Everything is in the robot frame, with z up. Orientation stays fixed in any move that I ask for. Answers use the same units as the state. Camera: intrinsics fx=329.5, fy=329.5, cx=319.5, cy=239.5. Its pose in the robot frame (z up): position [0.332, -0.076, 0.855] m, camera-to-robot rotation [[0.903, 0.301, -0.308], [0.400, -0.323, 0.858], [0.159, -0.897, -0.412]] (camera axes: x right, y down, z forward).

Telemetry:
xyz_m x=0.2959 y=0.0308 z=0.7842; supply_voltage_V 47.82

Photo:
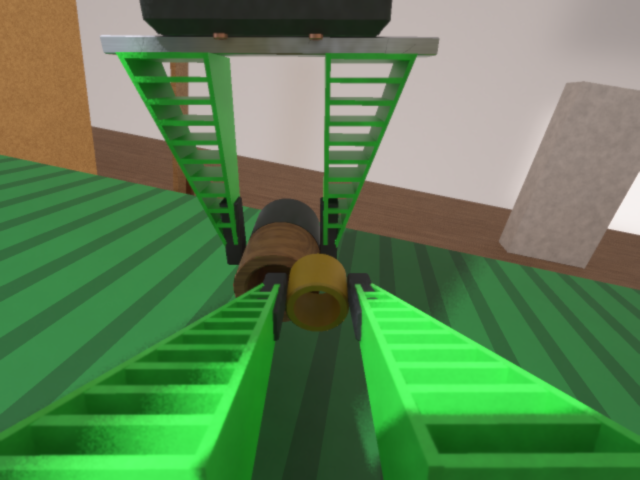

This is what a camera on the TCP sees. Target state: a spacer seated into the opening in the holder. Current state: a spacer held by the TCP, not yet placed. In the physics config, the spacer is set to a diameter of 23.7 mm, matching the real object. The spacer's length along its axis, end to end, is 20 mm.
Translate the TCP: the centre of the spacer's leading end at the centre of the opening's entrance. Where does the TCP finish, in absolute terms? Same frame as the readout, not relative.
x=0.2800 y=0.0256 z=0.7738
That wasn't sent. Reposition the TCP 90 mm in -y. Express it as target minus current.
x=0.0000 y=-0.0900 z=0.0000
